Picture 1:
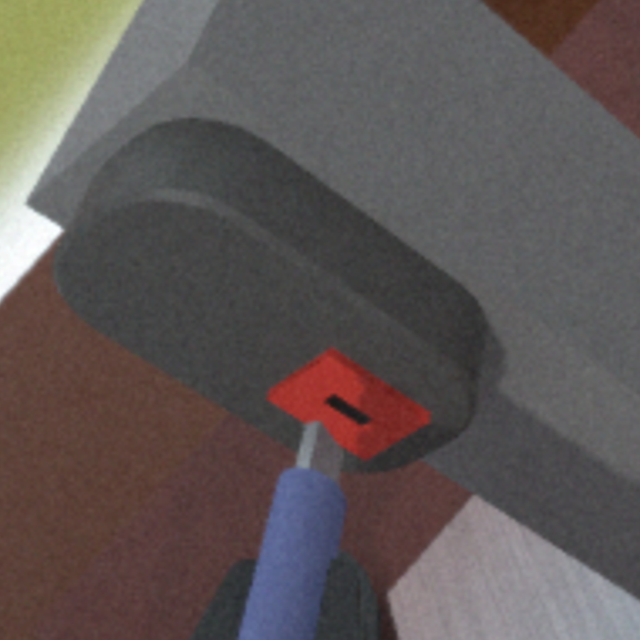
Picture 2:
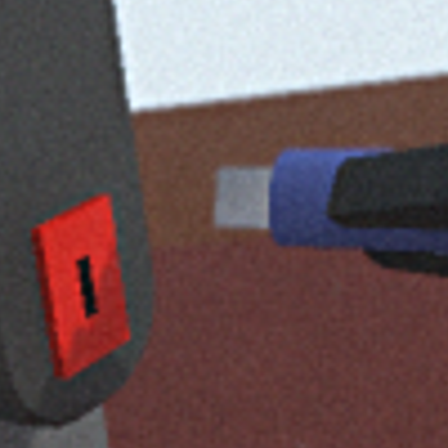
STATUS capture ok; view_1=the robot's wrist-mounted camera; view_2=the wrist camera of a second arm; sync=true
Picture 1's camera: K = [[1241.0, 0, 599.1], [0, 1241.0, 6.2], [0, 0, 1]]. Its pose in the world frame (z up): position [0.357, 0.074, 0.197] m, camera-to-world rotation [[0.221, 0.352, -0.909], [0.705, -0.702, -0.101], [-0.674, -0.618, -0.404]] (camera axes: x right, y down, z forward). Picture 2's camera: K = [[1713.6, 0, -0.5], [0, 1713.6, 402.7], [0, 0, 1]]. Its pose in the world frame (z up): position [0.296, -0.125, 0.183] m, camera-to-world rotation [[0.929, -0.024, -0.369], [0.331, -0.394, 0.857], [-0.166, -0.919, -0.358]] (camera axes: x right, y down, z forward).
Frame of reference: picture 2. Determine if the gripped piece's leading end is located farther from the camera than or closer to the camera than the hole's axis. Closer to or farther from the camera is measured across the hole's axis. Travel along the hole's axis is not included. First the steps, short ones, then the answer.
Picture 2: tip at (220, 197), hole at (87, 287)
Picture 1: tip at (325, 437), hole at (348, 410)
Let g be the gap along the axis, d the offset away from picture 2's camera, and s the offset downward in picture 2
s ≈ -8.4 mm
In picture 2 it looks 10.8 mm out along the axis: 0.8 g + 0.6 d + 0.02 s = 10.8
In picture 1 it looks 2.7 mm out along the axis: 0.8 g - 0.36 d + 0.48 s = 2.7
Solving: g = 10.4 mm, d = 4.4 mm
Answer: Farther
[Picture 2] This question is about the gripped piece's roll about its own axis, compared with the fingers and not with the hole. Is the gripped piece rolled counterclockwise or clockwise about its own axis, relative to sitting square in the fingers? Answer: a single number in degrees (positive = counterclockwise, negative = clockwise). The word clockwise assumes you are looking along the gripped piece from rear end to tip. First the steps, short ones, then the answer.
Across its tip, its midline runs from (218, 226) to (222, 168)
Square in the fingers, that would run from (213, 224) to (227, 171)
So it's rolled about 21° counterclockwise
Answer: 21
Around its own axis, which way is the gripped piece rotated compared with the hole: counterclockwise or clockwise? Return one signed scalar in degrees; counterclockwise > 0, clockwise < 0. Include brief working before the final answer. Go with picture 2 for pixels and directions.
Across its tip, its midline runs from (218, 226) to (222, 168)
Matched to the hole, that would run from (224, 225) to (216, 169)
So it's rolled about 22° clockwise
Answer: -22
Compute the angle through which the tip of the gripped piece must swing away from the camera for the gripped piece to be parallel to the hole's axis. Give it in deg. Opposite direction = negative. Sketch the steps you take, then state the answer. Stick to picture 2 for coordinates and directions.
If it were straight, the gripped piece would be seen about 58° from end-on
It's seen about 59° from end-on
Its rear end leans 59 - 58 = 1° farther from the camera, so its tip points closer to the camera
Answer: 1
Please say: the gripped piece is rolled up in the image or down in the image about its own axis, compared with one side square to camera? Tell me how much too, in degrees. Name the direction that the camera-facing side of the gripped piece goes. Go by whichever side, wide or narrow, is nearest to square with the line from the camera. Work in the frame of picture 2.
Unclear from this view: probably between 15 deg up and 17 deg down. A closer look or another angle would help.
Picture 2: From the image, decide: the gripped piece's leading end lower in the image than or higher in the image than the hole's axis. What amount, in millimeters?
8.4 mm higher
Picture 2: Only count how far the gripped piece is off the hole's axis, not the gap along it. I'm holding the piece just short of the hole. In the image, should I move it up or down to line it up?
down
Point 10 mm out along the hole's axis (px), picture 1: (328, 495)
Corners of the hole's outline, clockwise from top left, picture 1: (322, 401), (334, 393), (373, 419), (361, 426)
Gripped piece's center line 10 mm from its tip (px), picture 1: (304, 533)
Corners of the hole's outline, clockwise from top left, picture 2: (76, 261), (89, 254), (98, 312), (85, 319)
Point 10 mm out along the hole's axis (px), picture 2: (181, 294)
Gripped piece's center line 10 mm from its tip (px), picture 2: (325, 199)
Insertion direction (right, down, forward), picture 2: [-0.77, -0.11, 0.63]
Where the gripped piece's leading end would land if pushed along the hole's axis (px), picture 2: (122, 193)
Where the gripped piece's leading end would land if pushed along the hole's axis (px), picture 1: (346, 349)
